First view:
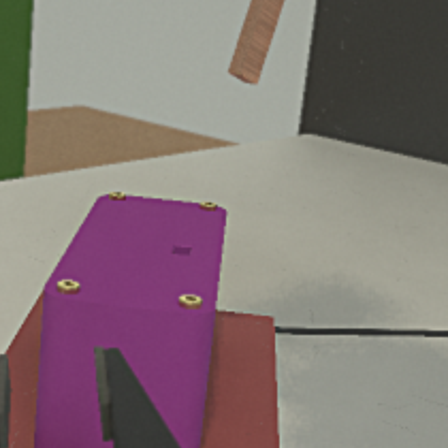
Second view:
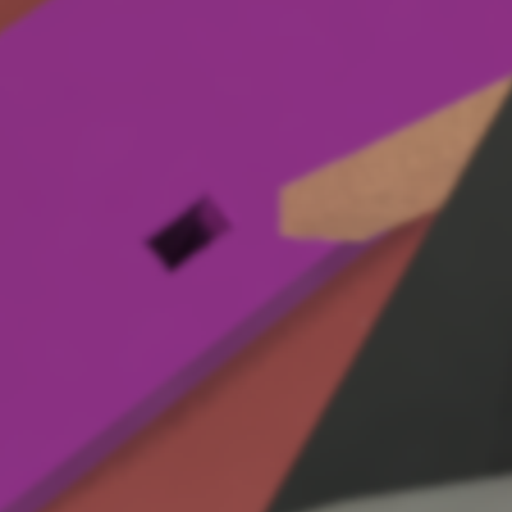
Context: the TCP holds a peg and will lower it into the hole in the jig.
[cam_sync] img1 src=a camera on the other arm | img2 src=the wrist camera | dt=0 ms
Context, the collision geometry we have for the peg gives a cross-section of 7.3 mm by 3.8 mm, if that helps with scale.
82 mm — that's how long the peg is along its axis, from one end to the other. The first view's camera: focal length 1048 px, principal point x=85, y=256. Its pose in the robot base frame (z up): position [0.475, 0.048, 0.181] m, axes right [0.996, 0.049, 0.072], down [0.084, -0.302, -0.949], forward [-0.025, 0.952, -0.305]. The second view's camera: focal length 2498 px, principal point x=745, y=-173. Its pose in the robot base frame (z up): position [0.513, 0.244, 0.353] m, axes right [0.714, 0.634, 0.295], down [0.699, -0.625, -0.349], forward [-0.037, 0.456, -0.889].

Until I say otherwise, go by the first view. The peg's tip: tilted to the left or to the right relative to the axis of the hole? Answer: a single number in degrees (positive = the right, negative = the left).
-12

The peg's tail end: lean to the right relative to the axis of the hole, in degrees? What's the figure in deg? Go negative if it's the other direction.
12

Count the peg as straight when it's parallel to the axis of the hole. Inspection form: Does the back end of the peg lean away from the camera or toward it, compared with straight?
The back end leans 19° away from the camera.

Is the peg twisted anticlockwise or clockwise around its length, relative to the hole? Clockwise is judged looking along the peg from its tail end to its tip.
Clockwise

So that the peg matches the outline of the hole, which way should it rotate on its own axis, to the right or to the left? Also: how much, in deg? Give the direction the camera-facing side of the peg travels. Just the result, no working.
Right, 37 degrees
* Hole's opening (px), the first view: x=181, y=249
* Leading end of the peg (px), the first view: x=242, y=78
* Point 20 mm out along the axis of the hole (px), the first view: x=190, y=170
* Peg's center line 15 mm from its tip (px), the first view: x=262, y=17
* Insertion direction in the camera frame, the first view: [-0.07, 0.95, 0.31]
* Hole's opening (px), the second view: x=190, y=232
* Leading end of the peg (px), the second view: x=319, y=216
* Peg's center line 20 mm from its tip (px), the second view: x=451, y=154
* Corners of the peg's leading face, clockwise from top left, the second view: x=279, y=190, x=356, y=196, x=358, y=241, x=280, y=236
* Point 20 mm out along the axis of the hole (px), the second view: x=211, y=187
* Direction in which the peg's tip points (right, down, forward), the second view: [-0.63, 0.35, 0.70]
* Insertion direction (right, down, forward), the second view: [-0.30, 0.35, 0.89]
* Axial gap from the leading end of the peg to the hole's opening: 43 mm
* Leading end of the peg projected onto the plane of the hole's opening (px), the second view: x=255, y=307
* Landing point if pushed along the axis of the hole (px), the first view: x=221, y=253

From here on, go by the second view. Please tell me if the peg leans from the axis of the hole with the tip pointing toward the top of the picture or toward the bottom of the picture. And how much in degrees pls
Down, 4 degrees
